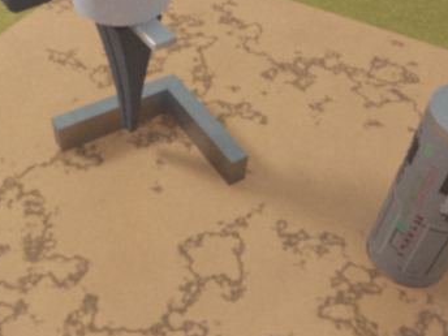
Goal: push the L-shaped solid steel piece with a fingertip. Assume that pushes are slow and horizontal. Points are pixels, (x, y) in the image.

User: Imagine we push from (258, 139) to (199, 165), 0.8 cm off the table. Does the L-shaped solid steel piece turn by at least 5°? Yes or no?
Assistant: Yes
